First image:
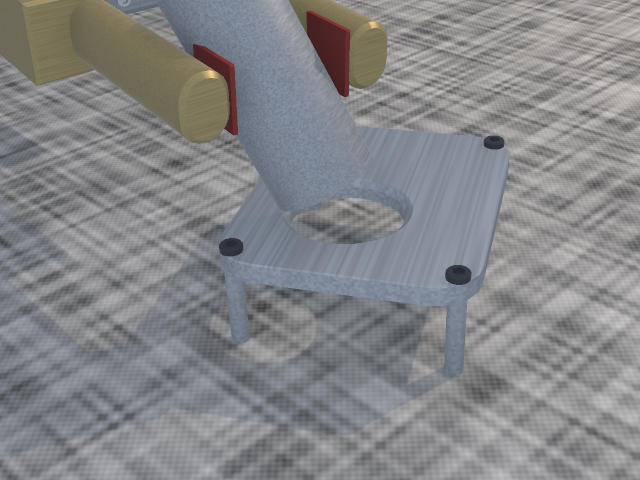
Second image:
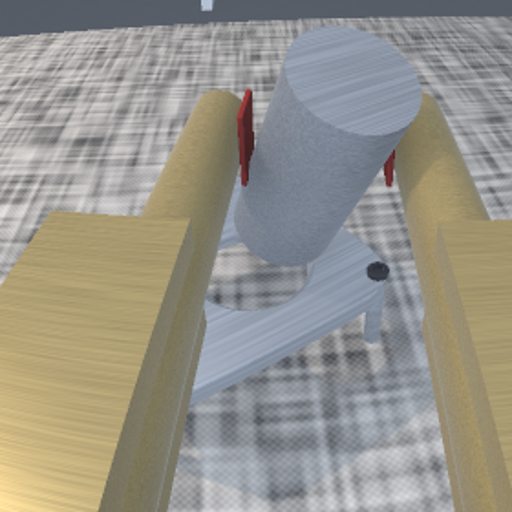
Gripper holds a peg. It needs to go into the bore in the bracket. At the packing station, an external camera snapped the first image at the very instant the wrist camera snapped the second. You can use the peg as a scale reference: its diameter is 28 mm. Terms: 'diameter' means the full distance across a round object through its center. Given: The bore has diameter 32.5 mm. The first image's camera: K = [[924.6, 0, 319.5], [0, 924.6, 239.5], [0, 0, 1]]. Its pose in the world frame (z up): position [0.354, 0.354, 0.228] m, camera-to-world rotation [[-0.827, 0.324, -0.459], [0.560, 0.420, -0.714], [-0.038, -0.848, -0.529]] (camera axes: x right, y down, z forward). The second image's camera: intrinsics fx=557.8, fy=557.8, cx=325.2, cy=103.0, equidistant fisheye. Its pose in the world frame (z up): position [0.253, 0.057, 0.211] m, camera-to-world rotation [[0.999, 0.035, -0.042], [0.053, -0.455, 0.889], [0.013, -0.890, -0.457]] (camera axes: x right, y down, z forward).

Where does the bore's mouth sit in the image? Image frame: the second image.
(250,264)
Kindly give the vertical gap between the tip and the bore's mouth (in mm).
13.9 mm
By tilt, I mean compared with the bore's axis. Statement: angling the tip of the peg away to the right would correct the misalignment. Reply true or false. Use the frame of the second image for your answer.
true
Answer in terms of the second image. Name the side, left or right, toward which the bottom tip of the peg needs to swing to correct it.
right
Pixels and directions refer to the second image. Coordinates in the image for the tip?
(284,219)
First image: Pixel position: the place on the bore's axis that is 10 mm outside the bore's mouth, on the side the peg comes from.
(346,177)
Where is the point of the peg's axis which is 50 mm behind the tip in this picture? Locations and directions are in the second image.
(339,108)
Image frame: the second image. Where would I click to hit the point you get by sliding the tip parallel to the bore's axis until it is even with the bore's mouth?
(285,256)
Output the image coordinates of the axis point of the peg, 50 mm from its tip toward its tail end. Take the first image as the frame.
(227,9)
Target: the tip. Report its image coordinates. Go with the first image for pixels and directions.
(325,180)
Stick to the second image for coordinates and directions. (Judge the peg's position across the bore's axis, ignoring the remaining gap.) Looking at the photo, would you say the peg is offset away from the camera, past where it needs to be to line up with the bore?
Yes
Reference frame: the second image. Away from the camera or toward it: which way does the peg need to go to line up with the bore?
toward
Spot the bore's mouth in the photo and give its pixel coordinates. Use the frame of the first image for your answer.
(347,209)
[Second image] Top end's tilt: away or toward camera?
toward
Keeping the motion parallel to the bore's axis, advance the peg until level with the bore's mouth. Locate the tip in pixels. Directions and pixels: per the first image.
(326,226)
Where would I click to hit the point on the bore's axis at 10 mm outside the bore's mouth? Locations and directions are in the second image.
(248,237)
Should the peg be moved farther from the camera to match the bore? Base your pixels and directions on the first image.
Yes
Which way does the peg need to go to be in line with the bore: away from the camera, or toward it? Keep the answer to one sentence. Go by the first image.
It needs to go away from the camera.
